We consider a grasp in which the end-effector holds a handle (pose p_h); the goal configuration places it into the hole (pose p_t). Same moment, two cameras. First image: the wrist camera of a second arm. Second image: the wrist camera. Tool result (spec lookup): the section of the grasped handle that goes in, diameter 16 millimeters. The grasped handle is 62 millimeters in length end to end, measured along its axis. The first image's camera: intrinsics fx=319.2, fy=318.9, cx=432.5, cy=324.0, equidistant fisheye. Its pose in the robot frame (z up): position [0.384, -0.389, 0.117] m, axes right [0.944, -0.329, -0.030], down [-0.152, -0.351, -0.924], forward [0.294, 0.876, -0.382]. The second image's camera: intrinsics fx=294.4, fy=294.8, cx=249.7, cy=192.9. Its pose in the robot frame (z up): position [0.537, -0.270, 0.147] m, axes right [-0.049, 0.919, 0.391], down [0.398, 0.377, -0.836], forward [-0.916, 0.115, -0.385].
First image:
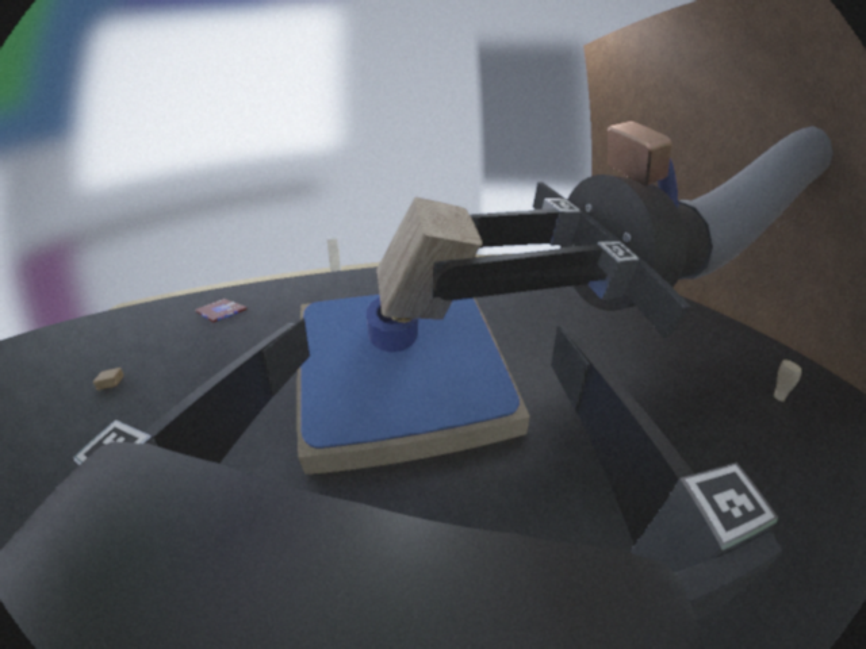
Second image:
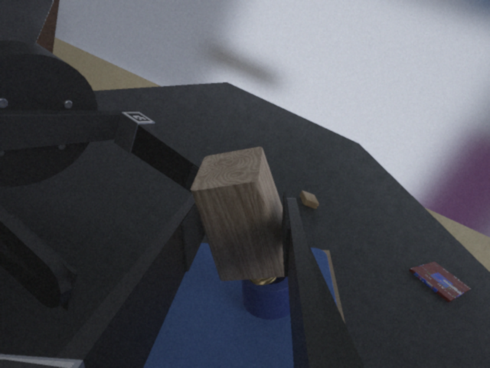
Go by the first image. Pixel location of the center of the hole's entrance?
[392, 311]
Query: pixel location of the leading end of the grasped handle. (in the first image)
[400, 311]
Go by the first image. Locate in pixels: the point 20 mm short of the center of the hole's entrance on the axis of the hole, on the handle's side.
[392, 283]
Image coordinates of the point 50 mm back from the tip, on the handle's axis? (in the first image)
[435, 241]
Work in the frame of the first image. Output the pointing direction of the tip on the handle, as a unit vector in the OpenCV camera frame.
[-0.37, 0.55, 0.75]
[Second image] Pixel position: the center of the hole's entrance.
[269, 272]
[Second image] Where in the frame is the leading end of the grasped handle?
[263, 272]
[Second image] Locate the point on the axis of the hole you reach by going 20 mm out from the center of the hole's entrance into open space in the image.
[269, 238]
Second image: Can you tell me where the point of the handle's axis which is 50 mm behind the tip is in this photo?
[237, 193]
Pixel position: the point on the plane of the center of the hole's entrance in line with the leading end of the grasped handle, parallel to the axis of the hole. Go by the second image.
[263, 277]
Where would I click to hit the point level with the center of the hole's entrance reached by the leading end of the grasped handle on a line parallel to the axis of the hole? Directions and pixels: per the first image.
[400, 314]
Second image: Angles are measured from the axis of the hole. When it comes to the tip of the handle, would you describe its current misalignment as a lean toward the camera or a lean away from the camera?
Away
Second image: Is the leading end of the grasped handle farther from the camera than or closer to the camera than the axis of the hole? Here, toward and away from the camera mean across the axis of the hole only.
Closer
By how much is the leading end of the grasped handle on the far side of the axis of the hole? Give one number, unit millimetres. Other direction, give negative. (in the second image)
-3.6
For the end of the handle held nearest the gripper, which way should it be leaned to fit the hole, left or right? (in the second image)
right
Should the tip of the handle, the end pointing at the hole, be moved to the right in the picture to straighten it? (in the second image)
No
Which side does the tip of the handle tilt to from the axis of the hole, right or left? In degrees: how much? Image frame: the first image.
Left, 17°
